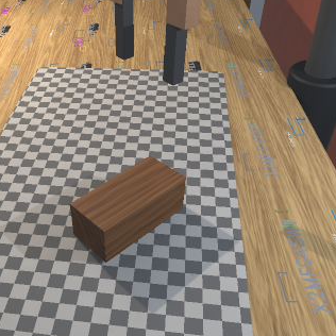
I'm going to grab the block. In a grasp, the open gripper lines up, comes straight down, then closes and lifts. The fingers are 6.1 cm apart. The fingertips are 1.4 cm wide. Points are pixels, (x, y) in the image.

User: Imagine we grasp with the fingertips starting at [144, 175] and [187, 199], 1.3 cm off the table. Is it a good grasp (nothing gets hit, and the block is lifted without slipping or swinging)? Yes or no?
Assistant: Yes
